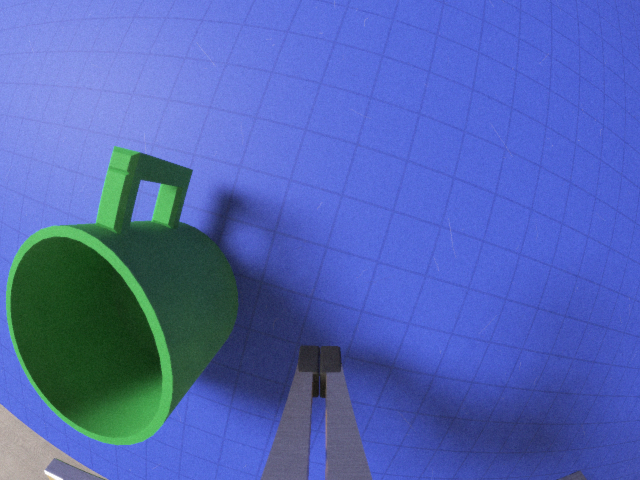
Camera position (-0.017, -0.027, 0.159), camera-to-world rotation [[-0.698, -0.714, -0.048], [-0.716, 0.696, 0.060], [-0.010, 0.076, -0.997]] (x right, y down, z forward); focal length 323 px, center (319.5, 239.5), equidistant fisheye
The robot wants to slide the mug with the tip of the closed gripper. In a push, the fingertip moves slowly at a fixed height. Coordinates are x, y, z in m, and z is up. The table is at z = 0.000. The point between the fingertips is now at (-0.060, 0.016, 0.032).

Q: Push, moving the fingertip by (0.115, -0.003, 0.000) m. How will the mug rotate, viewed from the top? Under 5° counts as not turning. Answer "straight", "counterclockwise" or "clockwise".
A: counterclockwise

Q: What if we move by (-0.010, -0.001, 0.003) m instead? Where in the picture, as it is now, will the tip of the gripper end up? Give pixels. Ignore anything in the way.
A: (338, 374)

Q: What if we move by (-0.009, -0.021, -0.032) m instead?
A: (362, 317)

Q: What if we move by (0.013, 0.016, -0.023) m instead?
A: (278, 341)

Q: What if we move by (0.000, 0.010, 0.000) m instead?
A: (303, 371)
